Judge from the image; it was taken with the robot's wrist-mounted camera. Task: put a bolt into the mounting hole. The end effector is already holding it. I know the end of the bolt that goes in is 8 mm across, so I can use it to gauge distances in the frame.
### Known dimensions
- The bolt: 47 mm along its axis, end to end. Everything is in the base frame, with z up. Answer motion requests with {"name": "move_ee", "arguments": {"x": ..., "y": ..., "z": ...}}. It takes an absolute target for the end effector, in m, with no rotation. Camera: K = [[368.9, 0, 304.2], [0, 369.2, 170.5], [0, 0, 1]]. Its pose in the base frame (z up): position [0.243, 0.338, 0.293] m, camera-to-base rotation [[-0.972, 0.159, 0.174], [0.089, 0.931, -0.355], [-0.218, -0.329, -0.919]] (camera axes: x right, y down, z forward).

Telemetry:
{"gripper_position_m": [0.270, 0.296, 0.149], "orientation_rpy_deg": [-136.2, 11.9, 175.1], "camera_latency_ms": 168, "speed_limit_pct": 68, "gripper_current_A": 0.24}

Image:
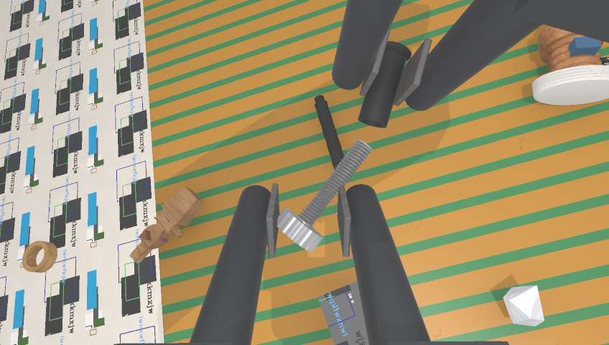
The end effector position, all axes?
[0.270, 0.296, 0.149]
